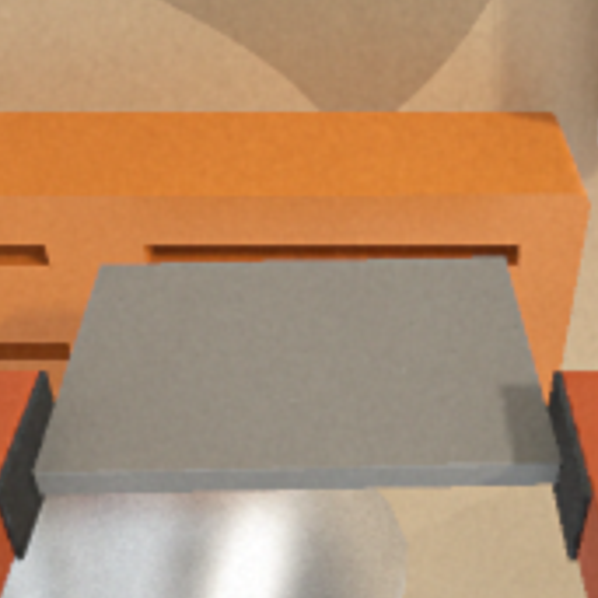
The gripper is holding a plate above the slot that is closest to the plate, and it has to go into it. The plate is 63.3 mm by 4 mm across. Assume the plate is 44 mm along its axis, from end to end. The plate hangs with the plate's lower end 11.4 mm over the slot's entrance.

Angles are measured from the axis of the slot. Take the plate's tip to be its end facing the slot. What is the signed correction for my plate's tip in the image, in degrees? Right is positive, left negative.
2°

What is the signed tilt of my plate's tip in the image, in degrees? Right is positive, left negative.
-2°

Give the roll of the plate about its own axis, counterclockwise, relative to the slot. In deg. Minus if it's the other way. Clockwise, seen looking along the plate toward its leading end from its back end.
0

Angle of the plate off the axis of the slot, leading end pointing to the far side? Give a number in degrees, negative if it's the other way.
0

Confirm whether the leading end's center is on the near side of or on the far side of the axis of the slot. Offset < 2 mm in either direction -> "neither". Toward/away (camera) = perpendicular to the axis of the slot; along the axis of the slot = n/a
near side

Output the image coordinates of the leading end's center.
(303, 270)

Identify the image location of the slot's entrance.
(332, 256)

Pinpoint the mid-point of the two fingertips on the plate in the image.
(301, 405)

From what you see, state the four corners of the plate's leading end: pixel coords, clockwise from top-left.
(100, 263), (504, 256), (502, 277), (104, 284)

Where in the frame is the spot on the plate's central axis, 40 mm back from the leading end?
(299, 456)

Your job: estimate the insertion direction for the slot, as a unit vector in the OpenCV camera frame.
[0.01, -0.62, 0.79]

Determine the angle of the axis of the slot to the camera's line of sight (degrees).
34°

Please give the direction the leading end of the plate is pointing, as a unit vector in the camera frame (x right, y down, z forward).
[-0.02, -0.62, 0.79]

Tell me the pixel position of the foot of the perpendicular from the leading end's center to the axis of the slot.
(331, 296)

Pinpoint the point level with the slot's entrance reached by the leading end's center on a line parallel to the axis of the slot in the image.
(306, 231)

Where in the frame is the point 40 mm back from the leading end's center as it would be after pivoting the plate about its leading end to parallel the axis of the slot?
(290, 456)

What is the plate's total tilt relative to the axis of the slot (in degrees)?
2°
